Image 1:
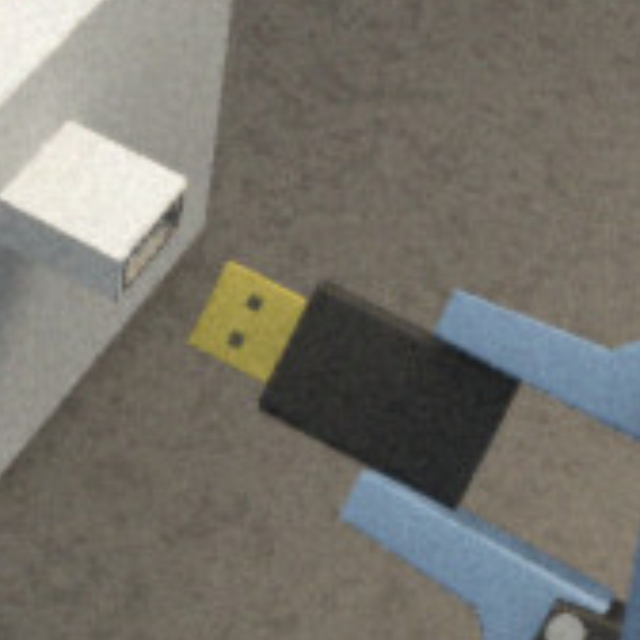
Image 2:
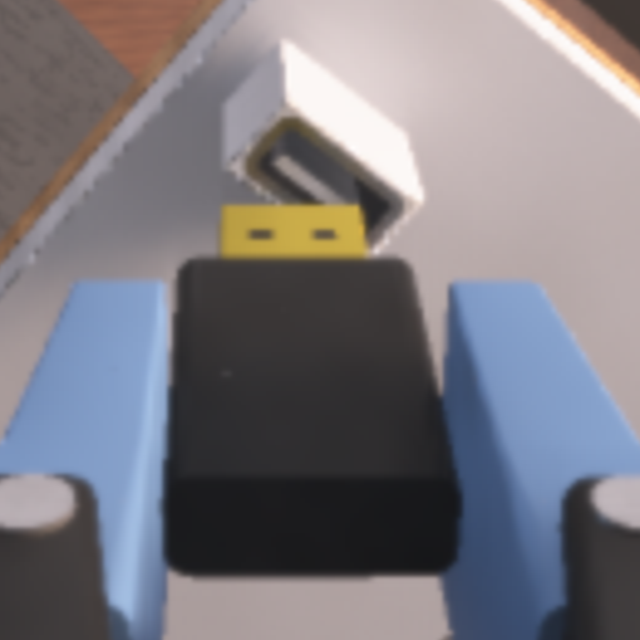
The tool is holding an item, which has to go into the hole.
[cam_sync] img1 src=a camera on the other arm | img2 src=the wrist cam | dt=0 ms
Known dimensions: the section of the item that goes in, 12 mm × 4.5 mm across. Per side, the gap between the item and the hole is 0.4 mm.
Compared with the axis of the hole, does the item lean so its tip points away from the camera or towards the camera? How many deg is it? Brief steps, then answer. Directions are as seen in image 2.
If it were straight, the item would be seen about 24° from end-on
It's seen about 28° from end-on
Its rear end leans 28 - 24 = 4° away from the camera, so its tip points towards the camera
So: 4° towards
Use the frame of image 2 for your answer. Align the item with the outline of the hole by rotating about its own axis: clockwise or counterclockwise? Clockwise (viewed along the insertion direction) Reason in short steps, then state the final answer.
Across its tip, its midline runs from (220,227) to (359,227)
Matched to the hole, that would run from (236,188) to (342,264)
So it's rolled about 39° counterclockwise
So: clockwise
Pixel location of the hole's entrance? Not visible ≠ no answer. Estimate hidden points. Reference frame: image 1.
(152,242)
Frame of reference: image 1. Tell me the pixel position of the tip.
(209,302)
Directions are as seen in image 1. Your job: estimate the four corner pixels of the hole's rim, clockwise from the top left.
(179,199), (176,224), (125,285), (127,260)
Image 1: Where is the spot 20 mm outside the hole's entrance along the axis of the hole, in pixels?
(284,310)
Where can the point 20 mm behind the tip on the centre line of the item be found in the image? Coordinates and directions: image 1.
(346,371)
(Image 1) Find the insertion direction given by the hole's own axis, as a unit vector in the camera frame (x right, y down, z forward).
[-0.82, -0.45, 0.36]
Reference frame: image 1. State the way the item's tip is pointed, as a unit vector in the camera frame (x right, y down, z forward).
[-0.85, -0.45, 0.29]
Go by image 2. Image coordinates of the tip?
(289,227)
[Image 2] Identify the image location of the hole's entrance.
(324,186)
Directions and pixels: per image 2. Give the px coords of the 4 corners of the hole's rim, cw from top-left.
(290,125), (394,205), (357,245), (253,166)
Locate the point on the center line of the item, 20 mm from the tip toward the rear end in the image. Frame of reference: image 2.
(298,351)
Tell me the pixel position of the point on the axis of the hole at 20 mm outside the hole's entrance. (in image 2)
(336,277)
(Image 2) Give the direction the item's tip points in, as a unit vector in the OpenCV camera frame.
[-0.01, -0.44, 0.90]
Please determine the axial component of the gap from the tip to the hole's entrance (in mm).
10.8
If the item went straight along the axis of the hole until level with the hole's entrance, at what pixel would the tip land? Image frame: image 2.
(286,181)
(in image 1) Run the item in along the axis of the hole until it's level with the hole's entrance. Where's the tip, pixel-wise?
(139,265)
